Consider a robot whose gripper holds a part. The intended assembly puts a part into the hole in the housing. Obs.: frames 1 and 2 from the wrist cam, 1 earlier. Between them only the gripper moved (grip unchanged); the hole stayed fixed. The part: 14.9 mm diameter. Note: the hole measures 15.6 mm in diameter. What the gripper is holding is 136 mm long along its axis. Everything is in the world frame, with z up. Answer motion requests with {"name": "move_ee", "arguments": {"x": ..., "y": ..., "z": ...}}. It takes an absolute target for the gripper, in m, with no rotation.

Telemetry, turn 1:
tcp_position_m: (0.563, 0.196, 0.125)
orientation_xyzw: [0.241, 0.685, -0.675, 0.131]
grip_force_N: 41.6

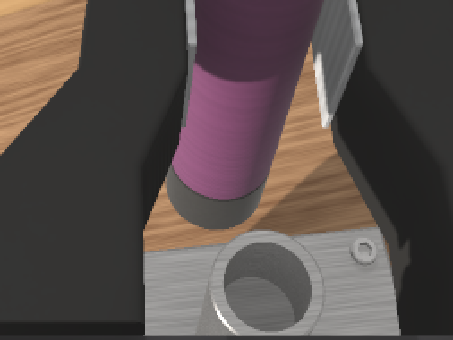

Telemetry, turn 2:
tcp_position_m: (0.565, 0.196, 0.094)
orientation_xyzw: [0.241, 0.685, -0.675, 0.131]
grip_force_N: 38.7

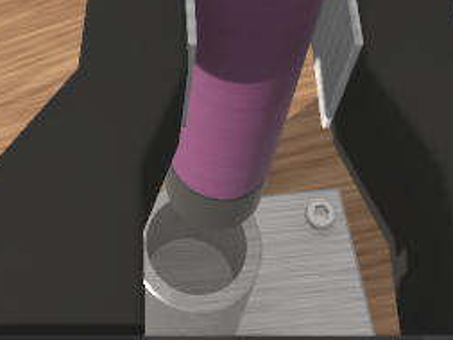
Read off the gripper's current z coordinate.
0.094
